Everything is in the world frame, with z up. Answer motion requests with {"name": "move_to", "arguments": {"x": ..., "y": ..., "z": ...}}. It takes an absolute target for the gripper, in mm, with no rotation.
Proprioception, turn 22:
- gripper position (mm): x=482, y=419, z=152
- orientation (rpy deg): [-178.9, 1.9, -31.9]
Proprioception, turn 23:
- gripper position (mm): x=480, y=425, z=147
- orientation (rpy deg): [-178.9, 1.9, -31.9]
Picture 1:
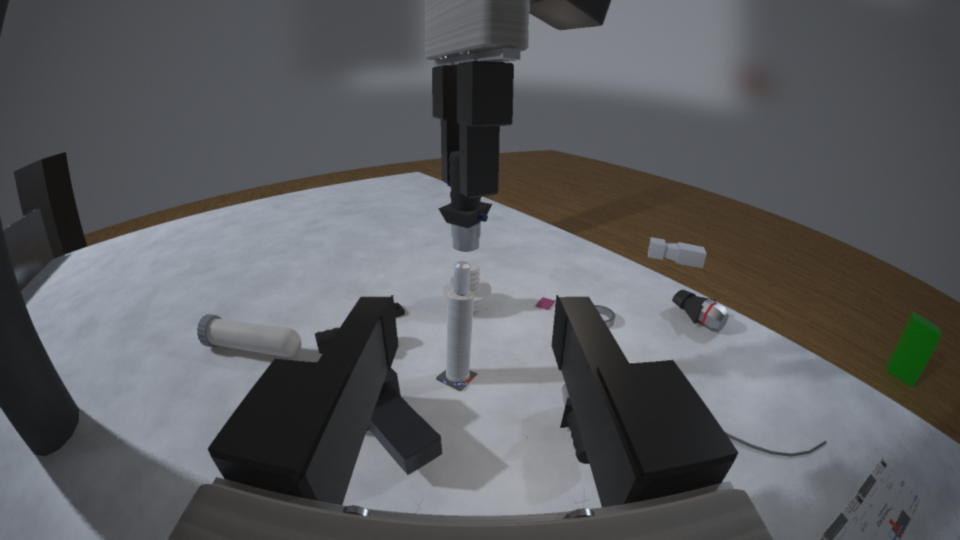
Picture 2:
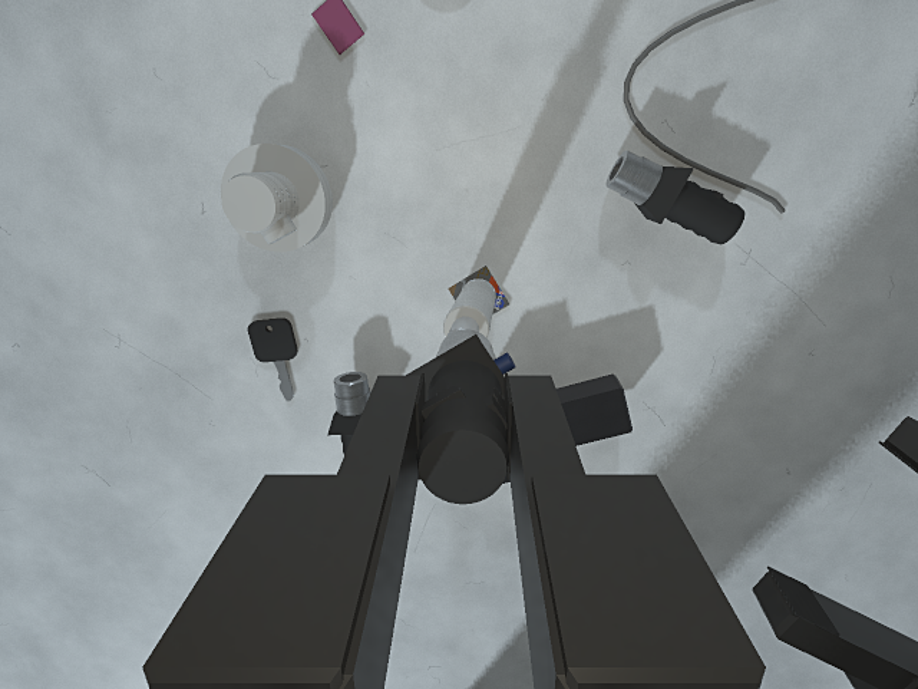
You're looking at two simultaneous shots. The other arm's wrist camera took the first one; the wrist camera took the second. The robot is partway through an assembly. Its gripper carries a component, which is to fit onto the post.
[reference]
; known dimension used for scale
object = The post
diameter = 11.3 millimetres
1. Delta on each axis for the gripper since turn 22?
x=-2, y=6, z=-5

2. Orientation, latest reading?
[-178.9, 1.9, -31.9]
